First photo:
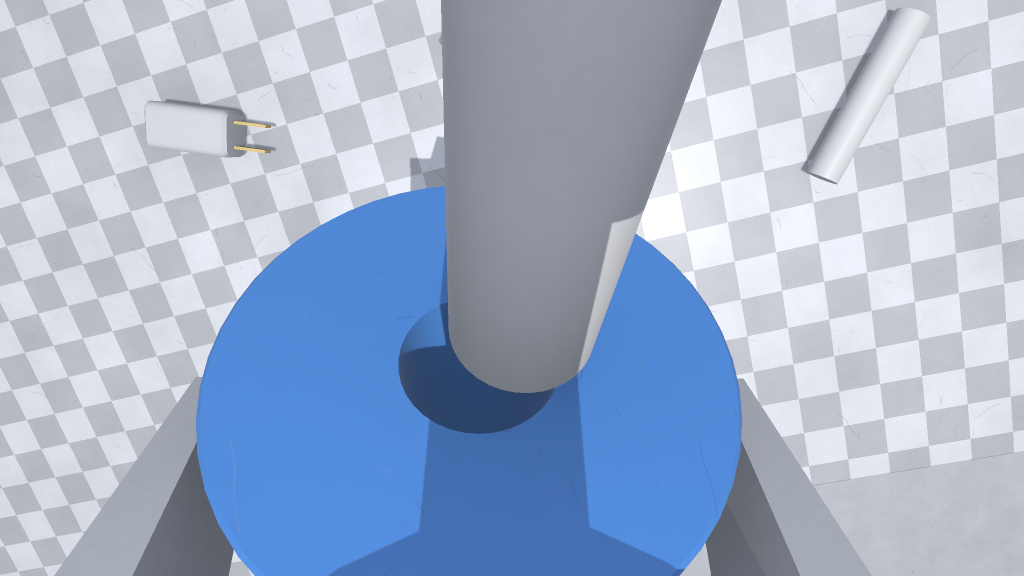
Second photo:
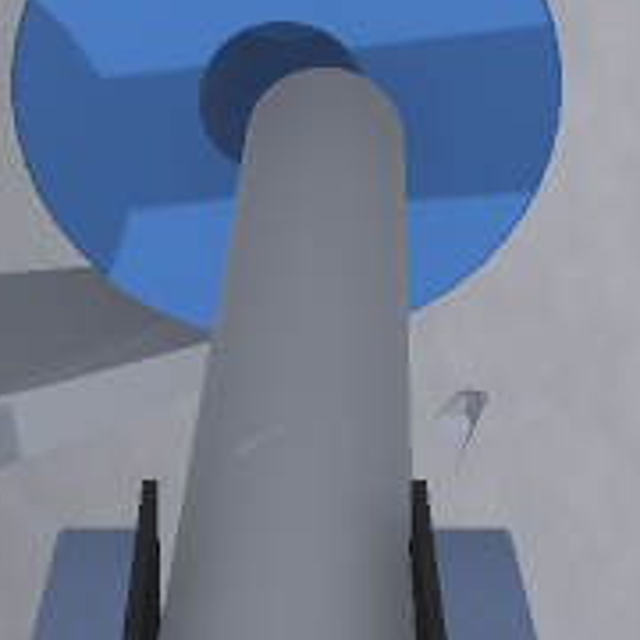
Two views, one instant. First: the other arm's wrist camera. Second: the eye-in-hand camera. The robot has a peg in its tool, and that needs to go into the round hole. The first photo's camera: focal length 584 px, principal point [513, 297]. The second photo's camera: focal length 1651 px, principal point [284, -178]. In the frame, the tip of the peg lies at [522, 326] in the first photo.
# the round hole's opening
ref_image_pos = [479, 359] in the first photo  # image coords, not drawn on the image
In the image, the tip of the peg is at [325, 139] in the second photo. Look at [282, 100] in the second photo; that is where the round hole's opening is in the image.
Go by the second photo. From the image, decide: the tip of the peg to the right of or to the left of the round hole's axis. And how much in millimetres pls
4 mm right
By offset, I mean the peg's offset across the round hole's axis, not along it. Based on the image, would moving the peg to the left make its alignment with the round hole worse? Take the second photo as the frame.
No
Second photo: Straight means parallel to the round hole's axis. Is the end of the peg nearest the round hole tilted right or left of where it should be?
right
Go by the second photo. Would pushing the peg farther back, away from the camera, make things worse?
Yes
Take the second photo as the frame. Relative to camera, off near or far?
Far
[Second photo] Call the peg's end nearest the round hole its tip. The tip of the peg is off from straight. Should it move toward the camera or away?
away
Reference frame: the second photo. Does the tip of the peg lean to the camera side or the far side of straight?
It leans to the camera side, by 2°.
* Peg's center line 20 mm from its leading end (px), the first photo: [545, 189]
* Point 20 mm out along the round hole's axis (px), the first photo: [482, 217]
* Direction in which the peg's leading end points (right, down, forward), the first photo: [-0.08, 0.58, 0.81]
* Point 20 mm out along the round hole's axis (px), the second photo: [281, 195]
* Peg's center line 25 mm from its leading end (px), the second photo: [314, 277]
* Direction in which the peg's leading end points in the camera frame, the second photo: [0.06, -0.28, 0.96]
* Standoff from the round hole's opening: 1 mm
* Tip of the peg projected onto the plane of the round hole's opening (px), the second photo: [325, 136]
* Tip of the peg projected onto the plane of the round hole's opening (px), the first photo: [521, 331]
